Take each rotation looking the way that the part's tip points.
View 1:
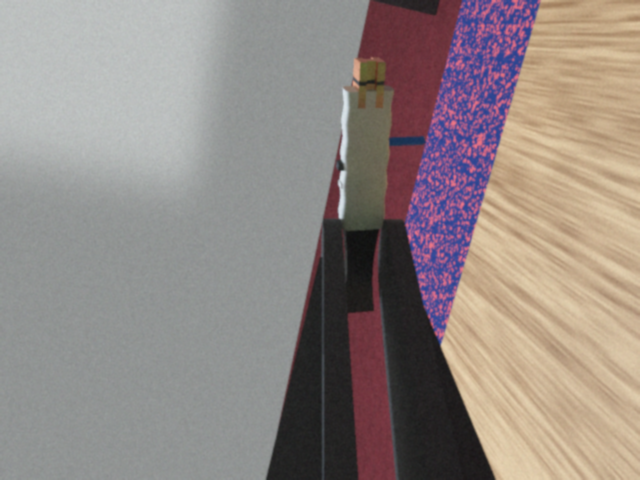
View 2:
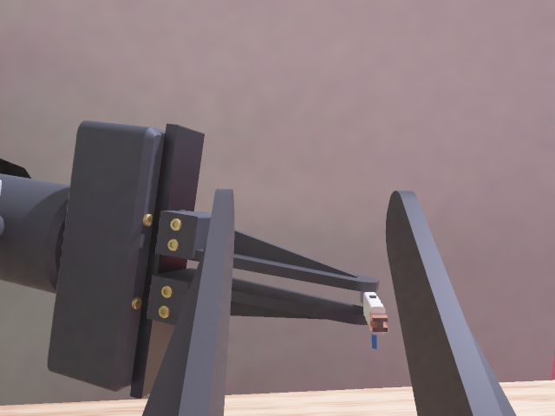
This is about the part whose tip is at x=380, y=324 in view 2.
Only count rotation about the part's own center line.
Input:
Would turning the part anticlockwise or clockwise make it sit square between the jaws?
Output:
anticlockwise
